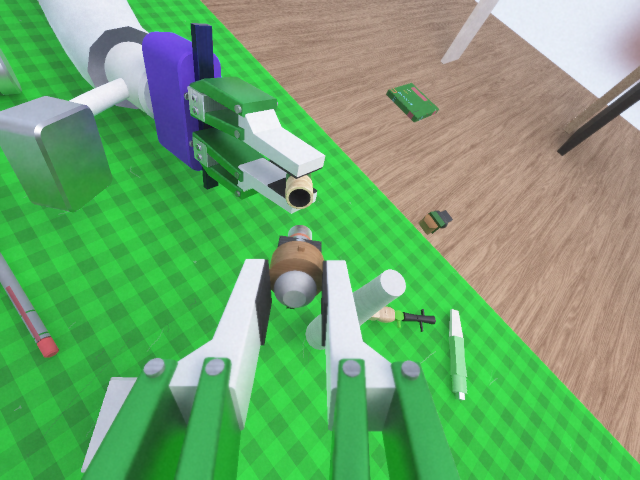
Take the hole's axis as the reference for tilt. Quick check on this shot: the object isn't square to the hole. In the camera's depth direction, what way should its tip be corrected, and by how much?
Toward the camera, 9°

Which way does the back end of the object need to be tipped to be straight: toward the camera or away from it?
The back end needs to be tipped away from the camera.

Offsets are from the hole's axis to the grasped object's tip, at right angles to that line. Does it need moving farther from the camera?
No.

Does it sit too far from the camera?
Yes.

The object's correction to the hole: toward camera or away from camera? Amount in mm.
Toward camera, 4 mm.

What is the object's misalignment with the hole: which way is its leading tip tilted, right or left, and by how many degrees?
Right, 4 degrees

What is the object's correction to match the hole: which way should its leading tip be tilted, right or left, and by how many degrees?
Left, 4 degrees

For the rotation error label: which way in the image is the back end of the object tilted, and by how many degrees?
Left, 4°
